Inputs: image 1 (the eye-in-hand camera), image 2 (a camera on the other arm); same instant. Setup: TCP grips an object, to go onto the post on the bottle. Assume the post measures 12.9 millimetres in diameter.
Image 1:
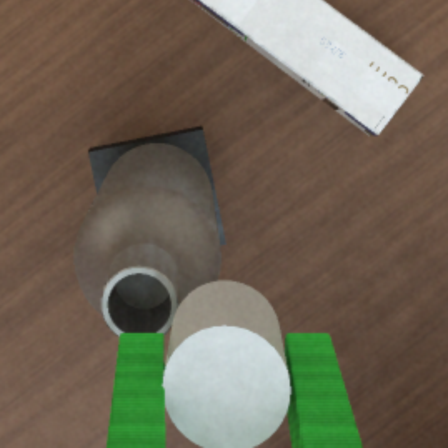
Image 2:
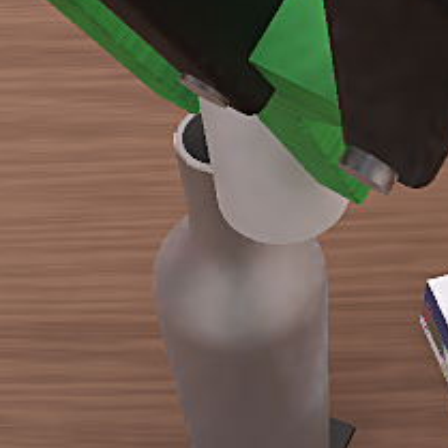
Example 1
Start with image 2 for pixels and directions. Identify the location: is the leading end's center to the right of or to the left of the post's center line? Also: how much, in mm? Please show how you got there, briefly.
Leading end at (283, 191), post at (219, 135)
Gap along the axis ≈ 1.7 mm
Pushed straight on, it lands at (284, 199)
Its miss has a component of 57.6 px to the right
Scale that way ≈ 7.32 px/mm
Offset = 57.6 / 7.32 = 7.9 mm
Answer: Right, 7.9 mm
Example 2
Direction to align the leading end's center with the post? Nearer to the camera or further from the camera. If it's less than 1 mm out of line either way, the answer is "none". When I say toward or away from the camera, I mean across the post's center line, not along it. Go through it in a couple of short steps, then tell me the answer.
Image 2: leading end at (283, 191), post at (219, 135)
Image 1: leading end at (225, 333), post at (139, 305)
Let g be the gap along the axis, d the offset away from image 2's camera, and s the offset to the right in image 2
s ≈ 7.9 mm
In image 2 it looks -8.5 mm out along the axis: 0.65 g + 0.76 d - 0.03 s = -8.5
In image 1 it looks 2.1 mm out along the axis: 0.25 g - 0.61 d - 0.75 s = 2.1
Solving: g = 1.8 mm, d = -12.4 mm
Answer: Further
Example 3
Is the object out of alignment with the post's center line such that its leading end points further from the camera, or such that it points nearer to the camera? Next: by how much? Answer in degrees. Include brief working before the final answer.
If it were straight, the object would be seen about 38° from end-on
It's seen about 39° from end-on
Its rear end leans 39 - 38 = 1° further from the camera, so its leading end points nearer to the camera
Answer: Nearer, 1 degree
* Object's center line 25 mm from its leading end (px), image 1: (226, 384)
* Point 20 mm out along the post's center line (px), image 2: (204, 33)
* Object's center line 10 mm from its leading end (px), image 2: (278, 141)
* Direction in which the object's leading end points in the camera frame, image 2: [0.17, 0.66, 0.73]
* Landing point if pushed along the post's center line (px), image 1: (225, 330)
